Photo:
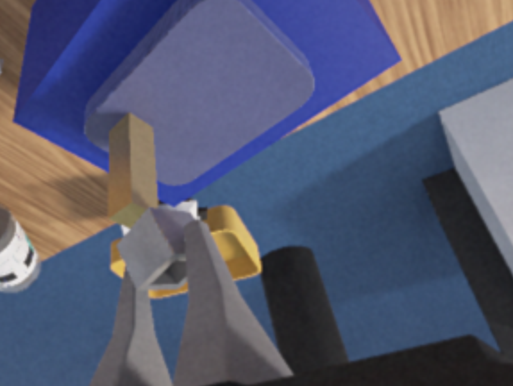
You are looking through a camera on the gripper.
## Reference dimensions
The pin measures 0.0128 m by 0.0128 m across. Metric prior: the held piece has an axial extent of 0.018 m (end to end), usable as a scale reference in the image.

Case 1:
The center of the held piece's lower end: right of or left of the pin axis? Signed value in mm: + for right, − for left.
+6.6
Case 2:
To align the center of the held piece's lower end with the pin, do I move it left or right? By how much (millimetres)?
6.6 mm left
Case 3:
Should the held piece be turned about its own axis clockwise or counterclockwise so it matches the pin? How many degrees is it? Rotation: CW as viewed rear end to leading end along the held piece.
5.9° clockwise
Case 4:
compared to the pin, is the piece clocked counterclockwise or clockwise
counterclockwise
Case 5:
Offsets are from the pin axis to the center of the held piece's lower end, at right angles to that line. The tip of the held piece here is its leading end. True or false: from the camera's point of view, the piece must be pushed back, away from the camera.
True
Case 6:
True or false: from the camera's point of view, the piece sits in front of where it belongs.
True
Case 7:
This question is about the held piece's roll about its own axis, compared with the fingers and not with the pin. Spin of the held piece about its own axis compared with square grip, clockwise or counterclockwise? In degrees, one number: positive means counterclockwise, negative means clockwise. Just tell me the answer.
+4.5
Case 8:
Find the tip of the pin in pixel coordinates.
[133, 217]
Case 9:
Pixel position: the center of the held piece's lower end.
[153, 228]
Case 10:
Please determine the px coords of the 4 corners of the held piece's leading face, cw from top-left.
[148, 206], [191, 211], [157, 247], [115, 246]
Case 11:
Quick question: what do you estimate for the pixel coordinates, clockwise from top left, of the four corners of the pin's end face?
[108, 219], [131, 202], [159, 215], [134, 231]
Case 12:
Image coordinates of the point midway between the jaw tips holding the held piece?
[162, 243]
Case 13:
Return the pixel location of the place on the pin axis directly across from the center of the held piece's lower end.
[134, 236]
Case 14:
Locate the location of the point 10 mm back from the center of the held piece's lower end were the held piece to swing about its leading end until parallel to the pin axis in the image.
[154, 254]
